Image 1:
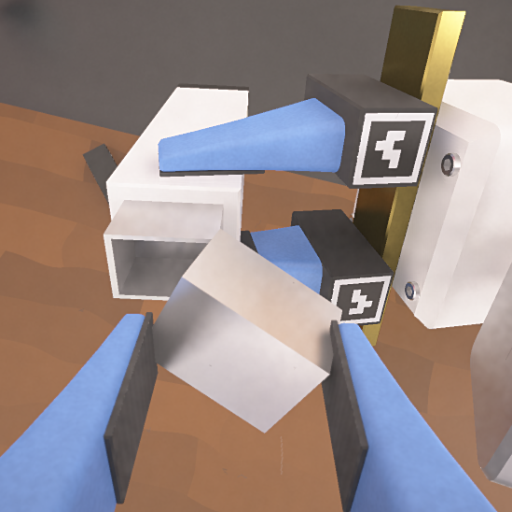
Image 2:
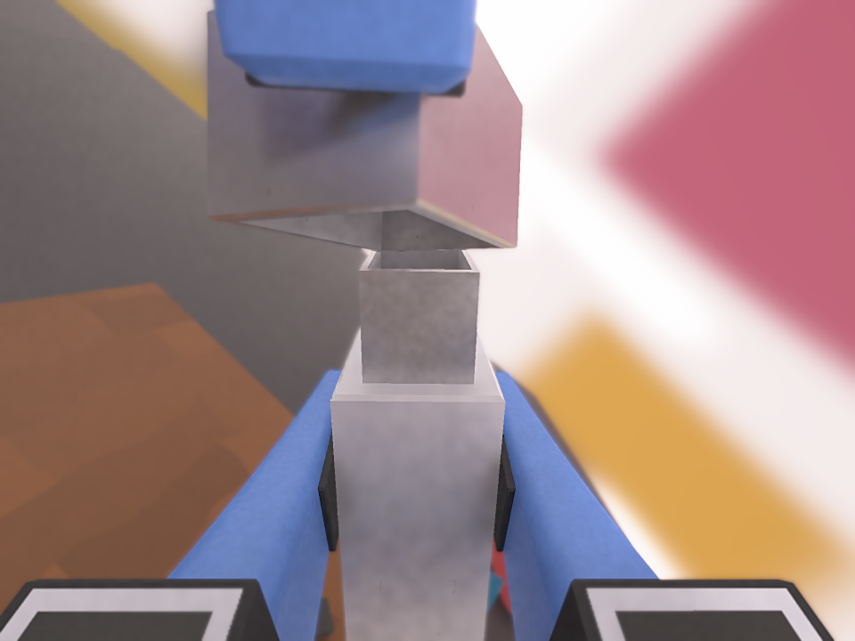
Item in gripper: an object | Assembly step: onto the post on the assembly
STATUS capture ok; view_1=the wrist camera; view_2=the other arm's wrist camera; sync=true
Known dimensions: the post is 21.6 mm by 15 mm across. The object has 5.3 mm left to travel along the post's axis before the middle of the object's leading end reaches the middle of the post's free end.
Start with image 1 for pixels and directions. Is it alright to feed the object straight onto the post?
Not yet. Tilt the object's back end 16° right, pivoting on its leading end. Roll it 27° counterclockwise, as seen from its back end. Move the object 18.6 mm left and 0.5 mm toward the camera. Then push it straight on.
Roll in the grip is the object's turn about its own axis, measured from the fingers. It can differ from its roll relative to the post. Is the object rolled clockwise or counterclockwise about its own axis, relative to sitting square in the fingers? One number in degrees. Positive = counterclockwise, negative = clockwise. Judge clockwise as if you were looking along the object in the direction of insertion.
-27
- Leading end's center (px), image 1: (255, 302)
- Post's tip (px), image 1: (163, 270)
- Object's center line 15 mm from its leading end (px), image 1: (230, 355)
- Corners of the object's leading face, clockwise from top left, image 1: (220, 227), (342, 309), (285, 367), (178, 296)
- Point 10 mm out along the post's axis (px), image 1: (153, 301)
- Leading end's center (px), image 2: (390, 236)
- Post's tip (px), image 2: (419, 254)
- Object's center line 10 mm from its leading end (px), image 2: (392, 135)
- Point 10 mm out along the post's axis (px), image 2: (420, 183)
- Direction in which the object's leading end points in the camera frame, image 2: [-0.03, 1.00, 0.05]
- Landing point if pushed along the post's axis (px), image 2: (390, 287)
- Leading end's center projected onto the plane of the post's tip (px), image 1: (255, 286)
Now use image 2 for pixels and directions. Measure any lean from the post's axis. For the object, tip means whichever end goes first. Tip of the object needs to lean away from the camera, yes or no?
Yes
